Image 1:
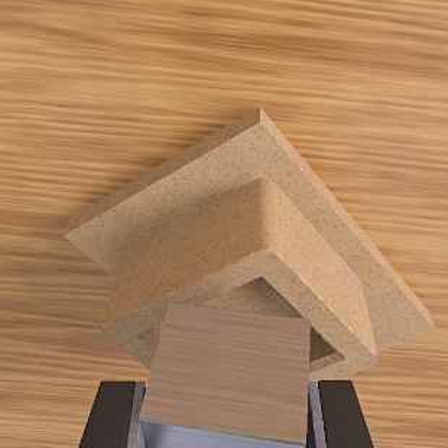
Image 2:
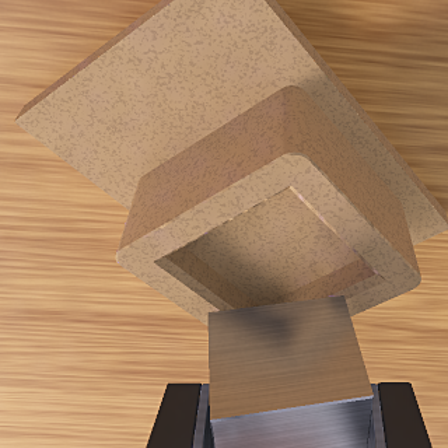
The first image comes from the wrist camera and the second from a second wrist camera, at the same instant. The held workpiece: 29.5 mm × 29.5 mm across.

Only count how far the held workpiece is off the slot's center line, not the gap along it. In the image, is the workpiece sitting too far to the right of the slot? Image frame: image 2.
Yes

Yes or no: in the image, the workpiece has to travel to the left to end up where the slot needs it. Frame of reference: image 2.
Yes

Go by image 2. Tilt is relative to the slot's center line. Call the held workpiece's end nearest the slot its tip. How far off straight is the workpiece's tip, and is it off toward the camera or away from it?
5°, away from the camera

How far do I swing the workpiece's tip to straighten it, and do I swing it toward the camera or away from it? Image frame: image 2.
5°, toward the camera

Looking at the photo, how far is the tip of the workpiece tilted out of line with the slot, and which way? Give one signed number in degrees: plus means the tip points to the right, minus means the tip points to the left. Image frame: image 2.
-7°

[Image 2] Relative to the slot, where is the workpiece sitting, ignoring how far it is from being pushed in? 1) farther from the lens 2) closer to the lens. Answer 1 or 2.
1

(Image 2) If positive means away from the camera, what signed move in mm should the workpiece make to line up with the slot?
-14.5 mm

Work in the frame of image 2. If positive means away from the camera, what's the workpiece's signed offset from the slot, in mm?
+14.5 mm
